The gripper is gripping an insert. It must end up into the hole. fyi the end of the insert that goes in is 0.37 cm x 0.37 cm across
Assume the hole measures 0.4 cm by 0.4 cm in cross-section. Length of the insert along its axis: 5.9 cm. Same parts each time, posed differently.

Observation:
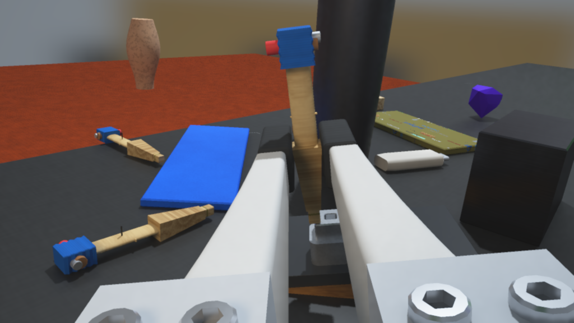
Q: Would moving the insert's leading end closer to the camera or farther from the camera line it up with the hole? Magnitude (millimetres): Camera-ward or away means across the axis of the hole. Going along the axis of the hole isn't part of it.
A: farther, 2.9 mm

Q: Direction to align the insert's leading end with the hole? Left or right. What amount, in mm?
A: right, 5.1 mm

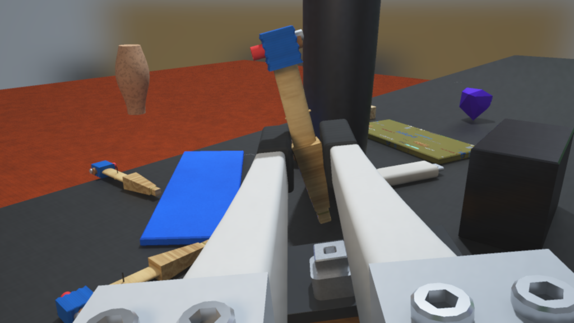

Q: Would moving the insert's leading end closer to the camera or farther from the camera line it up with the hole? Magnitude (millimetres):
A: farther, 1.1 mm

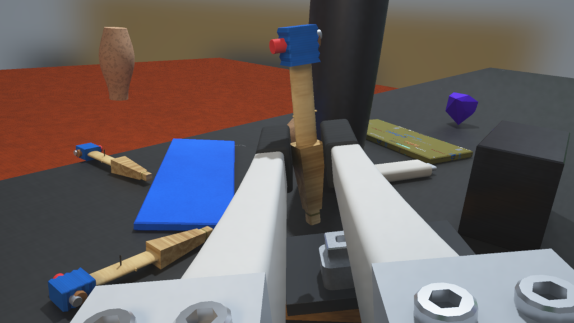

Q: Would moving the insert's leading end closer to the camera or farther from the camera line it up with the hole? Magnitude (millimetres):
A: closer, 1.2 mm

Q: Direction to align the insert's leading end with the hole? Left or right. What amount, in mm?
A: right, 8.7 mm

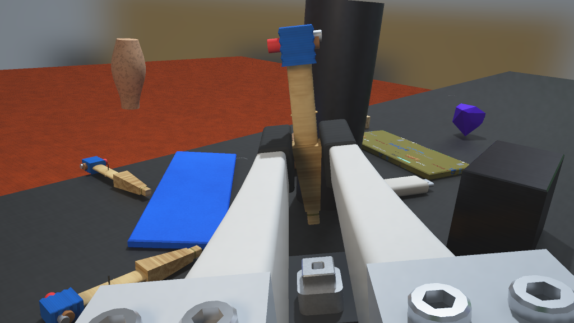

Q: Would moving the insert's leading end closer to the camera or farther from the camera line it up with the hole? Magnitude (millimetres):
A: 0.0 mm

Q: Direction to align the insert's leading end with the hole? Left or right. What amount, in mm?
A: 0.0 mm

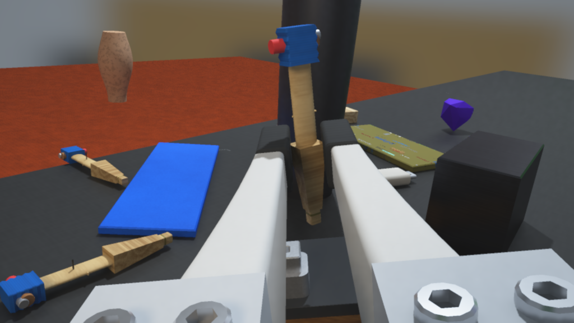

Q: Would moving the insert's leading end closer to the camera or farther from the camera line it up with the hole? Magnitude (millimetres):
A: closer, 0.1 mm

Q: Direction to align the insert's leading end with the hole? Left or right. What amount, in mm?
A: left, 10.5 mm

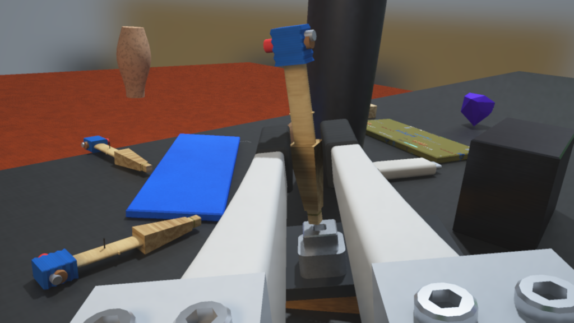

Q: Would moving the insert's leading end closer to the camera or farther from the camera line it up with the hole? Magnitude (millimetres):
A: closer, 0.5 mm

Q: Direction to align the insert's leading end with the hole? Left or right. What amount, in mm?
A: right, 1.1 mm

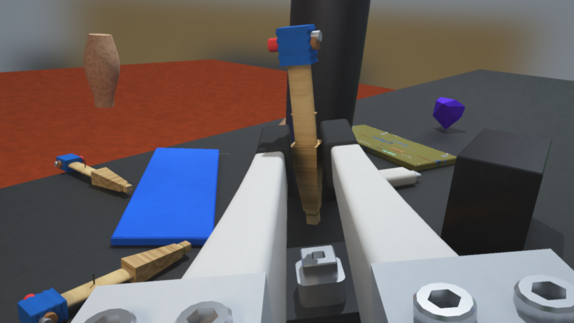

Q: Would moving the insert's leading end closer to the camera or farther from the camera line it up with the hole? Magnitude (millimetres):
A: closer, 4.6 mm

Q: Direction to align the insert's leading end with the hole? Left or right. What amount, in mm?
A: right, 0.4 mm

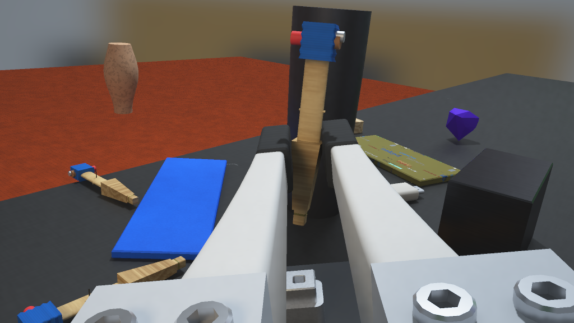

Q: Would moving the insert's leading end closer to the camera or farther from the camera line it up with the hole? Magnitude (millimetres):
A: farther, 0.1 mm

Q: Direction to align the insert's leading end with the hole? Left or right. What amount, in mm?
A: left, 2.1 mm
